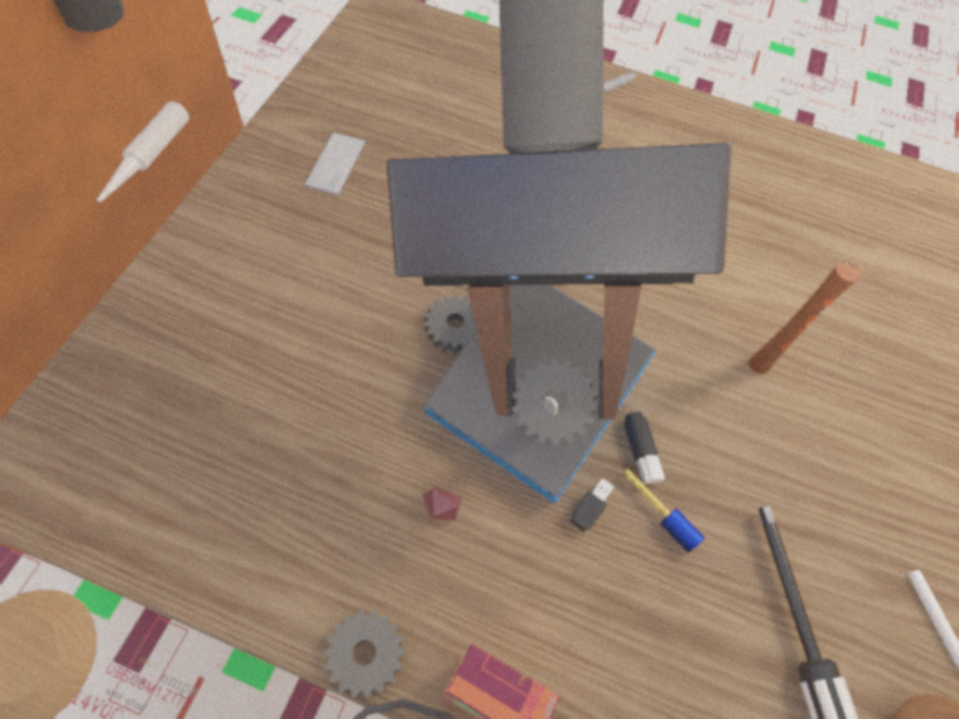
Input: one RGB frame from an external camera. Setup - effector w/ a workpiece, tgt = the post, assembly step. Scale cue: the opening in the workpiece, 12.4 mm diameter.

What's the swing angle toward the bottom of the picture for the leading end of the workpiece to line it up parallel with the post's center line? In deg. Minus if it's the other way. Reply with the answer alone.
-0.1
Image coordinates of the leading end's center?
(556, 403)
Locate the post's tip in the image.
(546, 407)
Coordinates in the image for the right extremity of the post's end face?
(555, 407)
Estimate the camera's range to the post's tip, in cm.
34.4 cm
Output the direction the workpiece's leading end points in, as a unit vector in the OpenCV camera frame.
[0.20, 0.20, 0.96]
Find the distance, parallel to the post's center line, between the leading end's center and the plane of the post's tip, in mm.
Can't tell exactly when looking along the axis: probably 0 to 18 mm. A side view would help.
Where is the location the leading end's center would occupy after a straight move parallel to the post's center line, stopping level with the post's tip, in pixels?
(556, 406)
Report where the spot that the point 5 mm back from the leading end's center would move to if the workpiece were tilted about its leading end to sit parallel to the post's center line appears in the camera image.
(556, 402)
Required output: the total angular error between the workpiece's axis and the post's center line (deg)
4.0 degrees
